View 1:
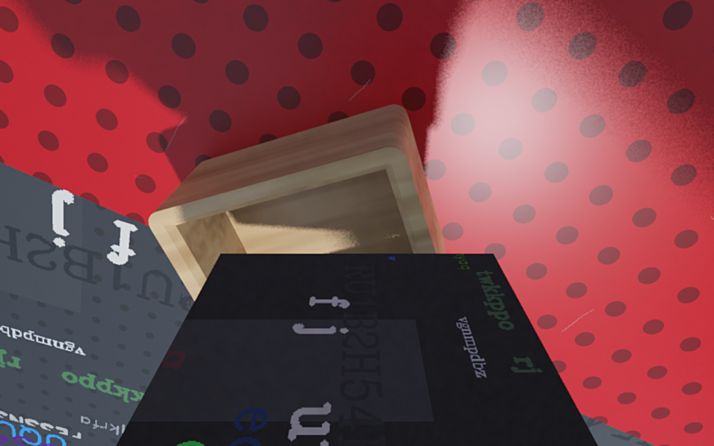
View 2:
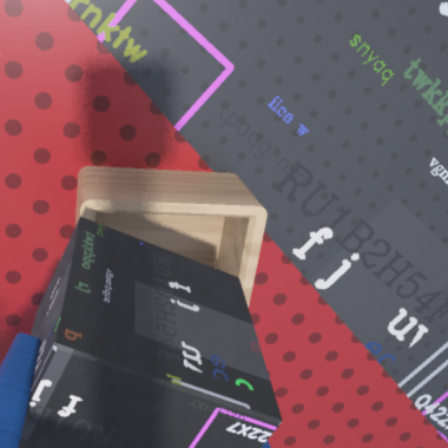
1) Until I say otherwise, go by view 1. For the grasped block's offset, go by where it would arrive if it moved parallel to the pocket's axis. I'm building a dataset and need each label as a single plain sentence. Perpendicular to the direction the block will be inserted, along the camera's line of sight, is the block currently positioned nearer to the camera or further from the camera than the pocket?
It is positioned nearer to the camera.

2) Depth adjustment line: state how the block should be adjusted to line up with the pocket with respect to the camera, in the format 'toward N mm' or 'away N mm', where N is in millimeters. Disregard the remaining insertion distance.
away 5 mm

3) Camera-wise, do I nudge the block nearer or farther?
farther

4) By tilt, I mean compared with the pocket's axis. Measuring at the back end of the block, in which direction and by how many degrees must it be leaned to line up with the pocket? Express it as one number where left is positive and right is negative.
+4°

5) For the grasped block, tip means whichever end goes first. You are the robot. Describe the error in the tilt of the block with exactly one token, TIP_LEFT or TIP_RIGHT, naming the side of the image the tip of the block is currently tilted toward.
TIP_LEFT

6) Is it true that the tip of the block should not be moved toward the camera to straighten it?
No

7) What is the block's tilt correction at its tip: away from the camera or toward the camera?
The tip needs 6° toward the camera.

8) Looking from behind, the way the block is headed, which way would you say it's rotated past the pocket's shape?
Clockwise.

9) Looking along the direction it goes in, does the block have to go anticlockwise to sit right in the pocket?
Yes

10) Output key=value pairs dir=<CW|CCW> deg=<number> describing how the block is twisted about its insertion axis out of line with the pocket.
dir=CW deg=18

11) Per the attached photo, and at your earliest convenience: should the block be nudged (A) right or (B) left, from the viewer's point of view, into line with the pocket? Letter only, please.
B

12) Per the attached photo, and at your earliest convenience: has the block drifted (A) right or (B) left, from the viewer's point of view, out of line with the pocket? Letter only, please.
A

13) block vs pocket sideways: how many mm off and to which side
16 mm, right
